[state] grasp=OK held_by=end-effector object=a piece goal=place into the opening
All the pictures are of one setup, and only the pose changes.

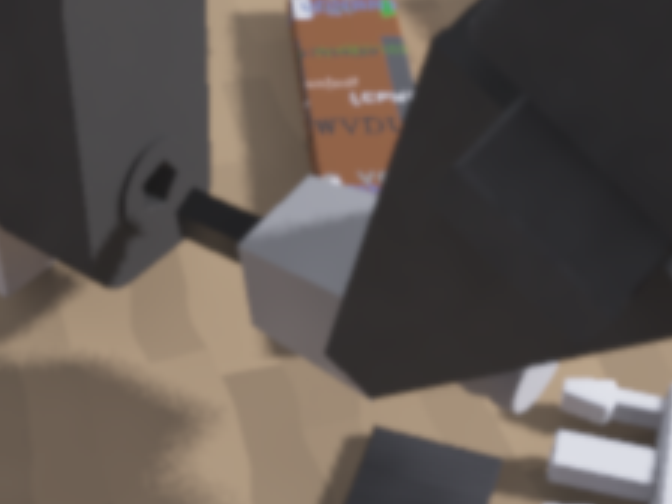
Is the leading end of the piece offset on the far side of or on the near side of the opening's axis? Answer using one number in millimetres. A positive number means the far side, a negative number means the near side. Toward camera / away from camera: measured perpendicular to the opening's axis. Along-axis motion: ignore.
-1.4
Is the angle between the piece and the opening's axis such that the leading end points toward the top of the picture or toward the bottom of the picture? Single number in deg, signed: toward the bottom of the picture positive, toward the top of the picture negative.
3
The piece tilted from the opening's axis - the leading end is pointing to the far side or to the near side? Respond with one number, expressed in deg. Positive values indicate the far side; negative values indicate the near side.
2
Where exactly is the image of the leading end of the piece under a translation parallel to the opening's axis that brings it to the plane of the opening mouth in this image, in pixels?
(152, 190)

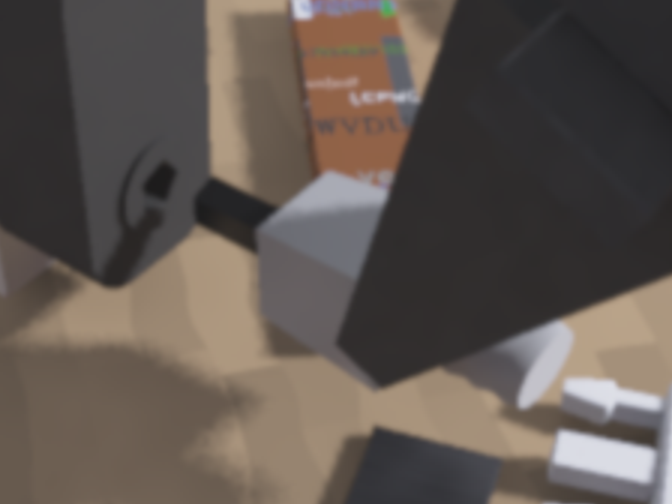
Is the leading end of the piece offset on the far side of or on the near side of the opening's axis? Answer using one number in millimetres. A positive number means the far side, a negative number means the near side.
3.2
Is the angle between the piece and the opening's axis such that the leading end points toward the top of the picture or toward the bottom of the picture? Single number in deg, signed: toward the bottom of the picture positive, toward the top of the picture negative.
1
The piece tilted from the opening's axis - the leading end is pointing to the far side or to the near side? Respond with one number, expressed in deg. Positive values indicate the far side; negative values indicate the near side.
2
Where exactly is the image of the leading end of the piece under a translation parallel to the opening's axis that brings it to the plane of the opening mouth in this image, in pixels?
(172, 182)
